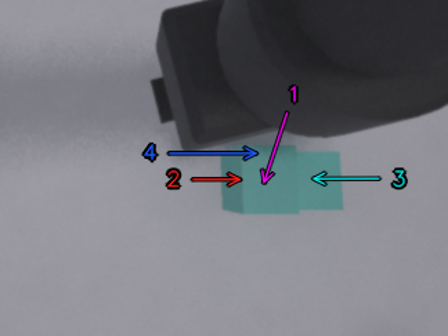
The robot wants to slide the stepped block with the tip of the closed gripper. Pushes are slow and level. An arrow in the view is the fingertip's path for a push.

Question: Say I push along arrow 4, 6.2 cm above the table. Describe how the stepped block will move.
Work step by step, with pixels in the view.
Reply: The push goes from [169, 153] to [255, 153].
In the view, it goes mostly right.
The center of mass is at [266, 180]. Projected to the push's height, it's at [282, 179].
The push's line passes above the center of mass.
Pushing right, above the center of mass, turns it clockwise.
Answer: It slides, and turns clockwise by about 15° (seen from above).
